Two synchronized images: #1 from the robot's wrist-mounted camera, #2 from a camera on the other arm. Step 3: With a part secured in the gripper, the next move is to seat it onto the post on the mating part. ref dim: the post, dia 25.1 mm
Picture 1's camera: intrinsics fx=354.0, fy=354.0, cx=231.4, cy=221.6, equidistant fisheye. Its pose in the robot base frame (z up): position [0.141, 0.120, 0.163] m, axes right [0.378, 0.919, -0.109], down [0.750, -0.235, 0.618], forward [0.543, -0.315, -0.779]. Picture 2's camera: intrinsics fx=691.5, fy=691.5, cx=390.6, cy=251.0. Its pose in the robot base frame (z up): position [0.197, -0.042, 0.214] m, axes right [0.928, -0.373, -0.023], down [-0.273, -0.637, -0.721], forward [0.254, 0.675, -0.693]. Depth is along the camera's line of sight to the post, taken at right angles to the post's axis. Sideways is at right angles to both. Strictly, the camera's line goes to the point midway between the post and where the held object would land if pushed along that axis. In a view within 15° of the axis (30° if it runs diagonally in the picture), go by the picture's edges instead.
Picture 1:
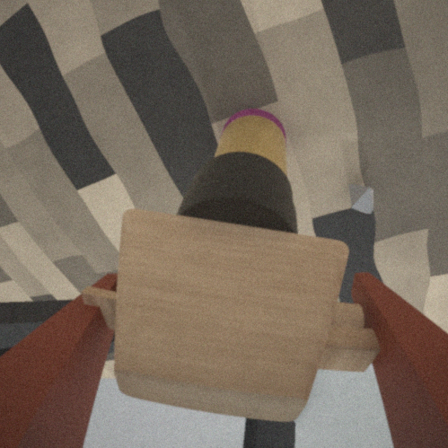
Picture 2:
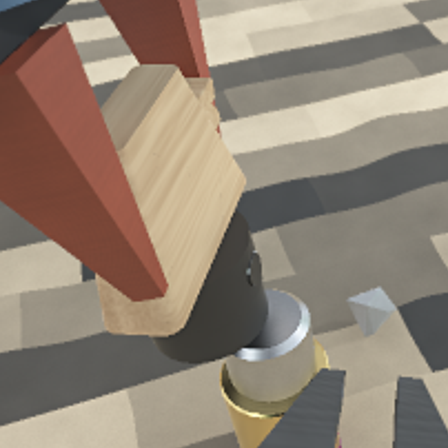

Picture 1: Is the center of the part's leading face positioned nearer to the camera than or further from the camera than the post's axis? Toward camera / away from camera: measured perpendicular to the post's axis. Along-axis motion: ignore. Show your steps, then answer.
Picture 1: leading end at (241, 198), post at (241, 230)
Picture 2: leading end at (210, 316), post at (262, 318)
Let g be the gap along the axis, d the offset away from picture 1's camera, and s the offset to the right in picture 1
s ≈ -1.5 mm
In picture 1 it looks -9.9 mm out along the axis: 0.64 g + 0.77 d + 0.01 s = -9.9
In picture 2 it looks 3.7 mm out along the axis: 0.67 g - 0.29 d + 0.68 s = 3.7
Solving: g = 1.1 mm, d = -13.7 mm
=> Nearer
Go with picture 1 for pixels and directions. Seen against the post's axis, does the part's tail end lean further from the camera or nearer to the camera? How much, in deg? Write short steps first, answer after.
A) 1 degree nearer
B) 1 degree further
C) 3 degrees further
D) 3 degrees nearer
Leading end at (241, 198)
50 mm back along its center line: (220, 330)
If it were straight, that would be at (219, 337)
The difference has a component of 7.0 px nearer to the camera
At about 2.66 px/mm, that's 7.0 / 2.66 = 2.6 mm
Its tail end leans asin(2.6 / 50) = 3° that way, so its leading end points further from the camera
=> D
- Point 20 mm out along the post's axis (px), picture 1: (235, 274)
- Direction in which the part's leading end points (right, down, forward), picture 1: [0.11, -0.58, 0.81]
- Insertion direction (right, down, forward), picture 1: [0.11, -0.62, 0.78]
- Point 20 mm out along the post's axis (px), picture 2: (250, 265)
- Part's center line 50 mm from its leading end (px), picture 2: (152, 166)
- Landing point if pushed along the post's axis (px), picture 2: (211, 319)
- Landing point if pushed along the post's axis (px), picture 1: (241, 196)
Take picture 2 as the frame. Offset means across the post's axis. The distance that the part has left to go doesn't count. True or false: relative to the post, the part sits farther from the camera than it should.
True
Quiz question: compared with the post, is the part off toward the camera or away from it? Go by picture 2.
Away from it
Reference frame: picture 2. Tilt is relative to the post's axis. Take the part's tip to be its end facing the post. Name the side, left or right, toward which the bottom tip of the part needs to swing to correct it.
left
